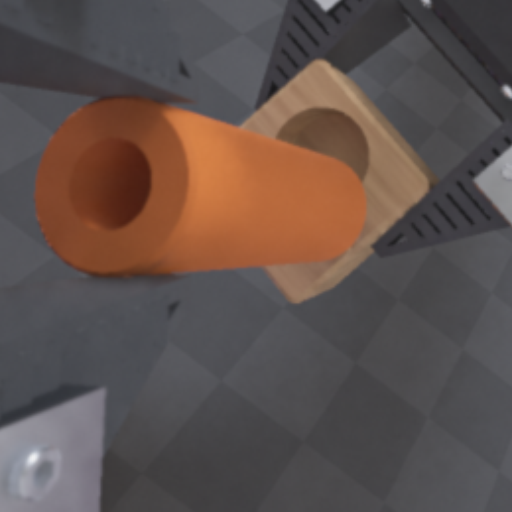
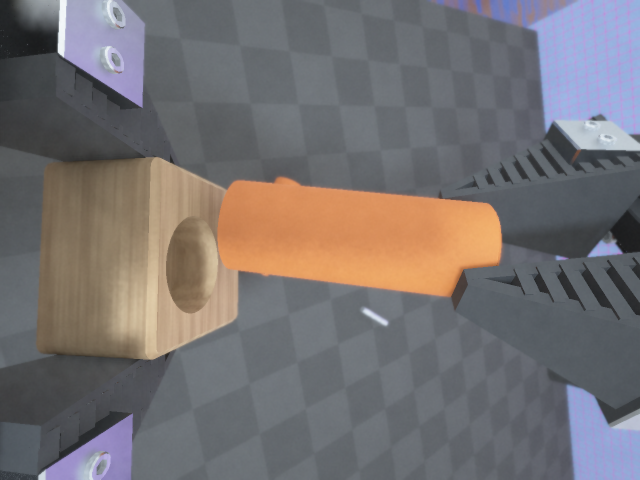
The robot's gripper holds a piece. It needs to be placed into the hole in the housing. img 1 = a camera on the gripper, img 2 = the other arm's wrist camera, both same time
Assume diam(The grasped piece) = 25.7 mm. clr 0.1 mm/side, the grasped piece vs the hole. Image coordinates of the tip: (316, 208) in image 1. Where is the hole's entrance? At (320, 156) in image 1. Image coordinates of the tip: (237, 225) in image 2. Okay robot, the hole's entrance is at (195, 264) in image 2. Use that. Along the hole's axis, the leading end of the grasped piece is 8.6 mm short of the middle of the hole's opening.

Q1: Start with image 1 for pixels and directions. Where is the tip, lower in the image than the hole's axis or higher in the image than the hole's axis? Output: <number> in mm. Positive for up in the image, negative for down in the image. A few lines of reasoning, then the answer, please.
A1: Tip at (316, 208), hole at (320, 156)
Gap along the axis ≈ 8.6 mm
Pushed straight in, it lands at (326, 207)
Its miss has a component of 50.1 px down in the image
Scale that way ≈ 3.91 px/mm
Offset = 50.1 / 3.91 = 12.8 mm
=> -12.8

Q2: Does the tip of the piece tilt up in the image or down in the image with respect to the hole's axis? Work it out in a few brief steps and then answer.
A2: Tip at (316, 208)
50 mm back along its center line: (188, 193)
If it were straight, that would be at (216, 212)
The difference has a component of 16.3 px up in the image
At about 6.12 px/mm, that's 16.3 / 6.12 = 2.7 mm
Its back end leans asin(2.7 / 50) = 3° that way, so its tip points down in the image
=> Down

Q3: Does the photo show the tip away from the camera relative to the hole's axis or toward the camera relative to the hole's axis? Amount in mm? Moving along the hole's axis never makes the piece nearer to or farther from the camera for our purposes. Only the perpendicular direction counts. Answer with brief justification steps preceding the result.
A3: Image 1: tip at (316, 208), hole at (320, 156)
Image 2: tip at (237, 225), hole at (195, 264)
Let g be the gap along the axis, d the offset away from image 1's camera, and s the offset downward in image 1
s ≈ 12.8 mm
In image 1 it looks -1.7 mm out along the axis: 0.32 g + 0.94 d - 0.11 s = -1.7
In image 2 it looks 10.8 mm out along the axis: 0.87 g + 0.35 d + 0.35 s = 10.8
Solving: g = 8.6 mm, d = -3.2 mm
=> 3.2 mm toward

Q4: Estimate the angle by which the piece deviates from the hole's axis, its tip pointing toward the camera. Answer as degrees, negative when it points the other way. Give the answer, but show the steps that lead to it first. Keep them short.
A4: If it were straight, the piece would be seen about 18° from end-on
It's seen about 24° from end-on
Its back end leans 24 - 18 = 6° away from the camera, so its tip points toward the camera
=> +6
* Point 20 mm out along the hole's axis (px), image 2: (267, 264)
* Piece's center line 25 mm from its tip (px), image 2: (322, 234)
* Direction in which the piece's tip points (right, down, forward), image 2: [-0.99, -0.11, 0.11]
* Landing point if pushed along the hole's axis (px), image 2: (209, 225)

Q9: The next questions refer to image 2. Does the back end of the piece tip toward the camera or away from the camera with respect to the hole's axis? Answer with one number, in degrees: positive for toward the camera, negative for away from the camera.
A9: -2
